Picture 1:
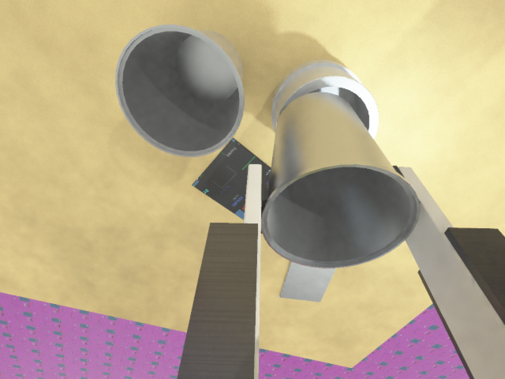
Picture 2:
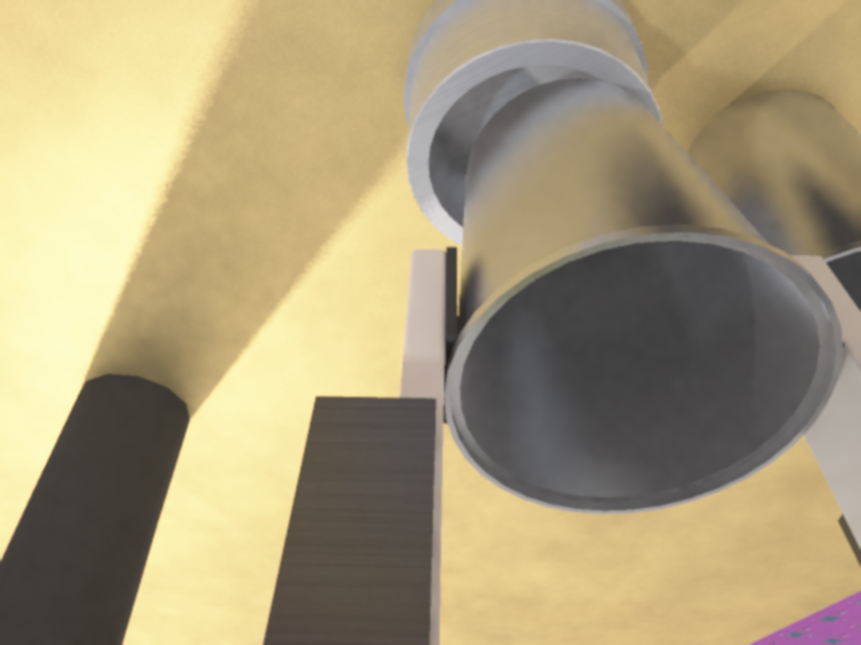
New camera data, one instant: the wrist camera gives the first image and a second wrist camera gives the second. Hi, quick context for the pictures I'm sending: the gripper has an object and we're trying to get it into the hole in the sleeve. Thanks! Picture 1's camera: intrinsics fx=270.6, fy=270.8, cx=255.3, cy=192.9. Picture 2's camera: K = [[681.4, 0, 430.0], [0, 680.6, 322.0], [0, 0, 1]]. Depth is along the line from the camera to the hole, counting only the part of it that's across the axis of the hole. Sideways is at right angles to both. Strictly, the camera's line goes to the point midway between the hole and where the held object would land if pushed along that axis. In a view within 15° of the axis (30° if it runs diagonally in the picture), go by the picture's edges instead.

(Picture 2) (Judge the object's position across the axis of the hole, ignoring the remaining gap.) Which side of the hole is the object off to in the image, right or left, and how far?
Right, 7.1 mm
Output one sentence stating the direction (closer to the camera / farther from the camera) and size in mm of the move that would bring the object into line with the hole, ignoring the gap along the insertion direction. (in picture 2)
Move it 2.7 mm closer to the camera.
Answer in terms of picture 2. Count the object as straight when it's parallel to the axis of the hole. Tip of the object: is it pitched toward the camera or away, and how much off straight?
Away, 7°
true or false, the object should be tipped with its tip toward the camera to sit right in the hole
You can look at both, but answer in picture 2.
true
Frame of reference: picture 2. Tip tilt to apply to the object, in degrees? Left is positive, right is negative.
-3°
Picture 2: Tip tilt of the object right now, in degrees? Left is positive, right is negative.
+3°
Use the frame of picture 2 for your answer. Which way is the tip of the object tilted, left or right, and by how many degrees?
Left, 3 degrees
